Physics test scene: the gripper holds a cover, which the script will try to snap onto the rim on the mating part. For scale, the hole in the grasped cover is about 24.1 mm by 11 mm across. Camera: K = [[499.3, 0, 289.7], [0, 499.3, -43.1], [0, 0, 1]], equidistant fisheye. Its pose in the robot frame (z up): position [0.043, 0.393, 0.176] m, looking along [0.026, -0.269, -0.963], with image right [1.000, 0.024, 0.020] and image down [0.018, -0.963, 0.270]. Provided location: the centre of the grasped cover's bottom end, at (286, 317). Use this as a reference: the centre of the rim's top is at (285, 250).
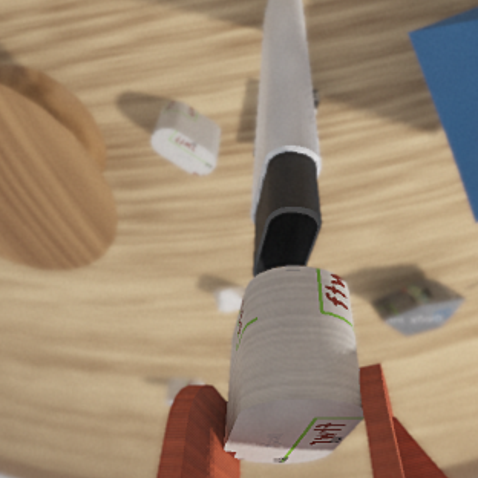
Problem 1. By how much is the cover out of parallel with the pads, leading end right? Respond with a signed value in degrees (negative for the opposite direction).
1
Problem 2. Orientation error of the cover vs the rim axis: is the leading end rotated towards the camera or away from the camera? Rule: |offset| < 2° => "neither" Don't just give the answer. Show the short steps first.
If it were straight, the cover would be seen about 57° from end-on
It's seen about 57° from end-on
Its back end leans 57 - 57 = 0°
Final answer: neither
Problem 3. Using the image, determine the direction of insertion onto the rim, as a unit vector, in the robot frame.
[0.00, 0.00, -1.00]
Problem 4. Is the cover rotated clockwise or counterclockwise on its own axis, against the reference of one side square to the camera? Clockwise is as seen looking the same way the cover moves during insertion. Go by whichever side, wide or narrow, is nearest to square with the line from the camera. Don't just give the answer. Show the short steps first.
Across its leading end, its midline runs from (238, 312) to (333, 321)
Square to the camera, that would run from (237, 317) to (335, 316)
So it's rolled about 12° clockwise
Final answer: Clockwise
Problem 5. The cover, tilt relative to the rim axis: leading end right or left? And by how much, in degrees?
0°
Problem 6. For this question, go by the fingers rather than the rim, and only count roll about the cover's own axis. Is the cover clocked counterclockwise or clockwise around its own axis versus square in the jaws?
Clockwise
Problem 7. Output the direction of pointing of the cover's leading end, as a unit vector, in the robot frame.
[0.00, 0.00, -1.00]
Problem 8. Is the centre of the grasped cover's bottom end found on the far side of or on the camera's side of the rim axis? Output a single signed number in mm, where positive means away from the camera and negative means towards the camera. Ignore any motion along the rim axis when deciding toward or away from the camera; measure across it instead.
0.0
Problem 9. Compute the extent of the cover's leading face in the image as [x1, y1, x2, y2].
[232, 264, 347, 358]
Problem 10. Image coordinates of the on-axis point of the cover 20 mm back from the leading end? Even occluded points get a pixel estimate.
(289, 433)
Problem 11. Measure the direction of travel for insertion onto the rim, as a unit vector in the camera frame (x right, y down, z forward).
[-0.02, -0.27, 0.96]
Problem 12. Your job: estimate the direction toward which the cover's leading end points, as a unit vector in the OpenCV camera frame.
[-0.02, -0.27, 0.96]
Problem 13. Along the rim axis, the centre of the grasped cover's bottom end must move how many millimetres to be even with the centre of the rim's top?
14.5 mm
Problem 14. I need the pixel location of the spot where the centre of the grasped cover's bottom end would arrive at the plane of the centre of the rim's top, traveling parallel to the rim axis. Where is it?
(285, 250)
